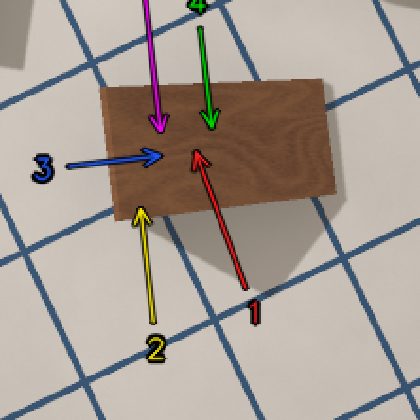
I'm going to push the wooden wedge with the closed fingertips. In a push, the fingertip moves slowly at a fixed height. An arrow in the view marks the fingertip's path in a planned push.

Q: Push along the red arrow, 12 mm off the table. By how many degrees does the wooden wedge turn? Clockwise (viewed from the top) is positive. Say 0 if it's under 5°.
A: 0
